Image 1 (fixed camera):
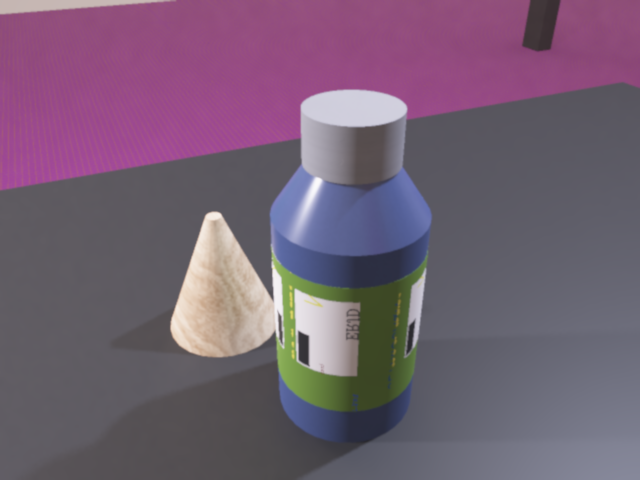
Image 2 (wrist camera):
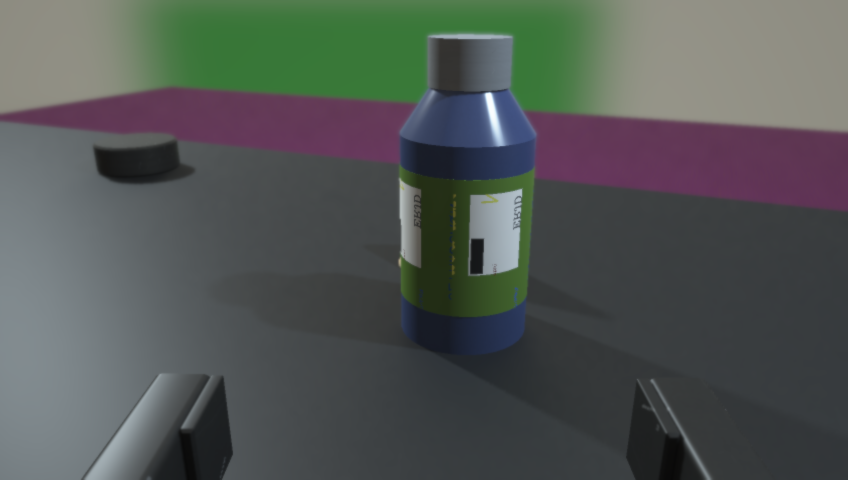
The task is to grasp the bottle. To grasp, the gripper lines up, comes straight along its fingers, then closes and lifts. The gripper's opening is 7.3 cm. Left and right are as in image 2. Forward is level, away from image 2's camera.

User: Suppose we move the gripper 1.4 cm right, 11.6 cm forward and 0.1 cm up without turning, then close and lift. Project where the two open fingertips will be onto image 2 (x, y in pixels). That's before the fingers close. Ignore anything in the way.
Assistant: [362, 211] and [570, 213]

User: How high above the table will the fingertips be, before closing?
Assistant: 4.7 cm

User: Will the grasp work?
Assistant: Yes

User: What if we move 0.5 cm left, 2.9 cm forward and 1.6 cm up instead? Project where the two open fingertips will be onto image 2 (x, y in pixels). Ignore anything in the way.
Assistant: [236, 272] and [574, 275]

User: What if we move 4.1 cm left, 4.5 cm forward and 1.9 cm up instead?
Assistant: [101, 230] and [408, 232]
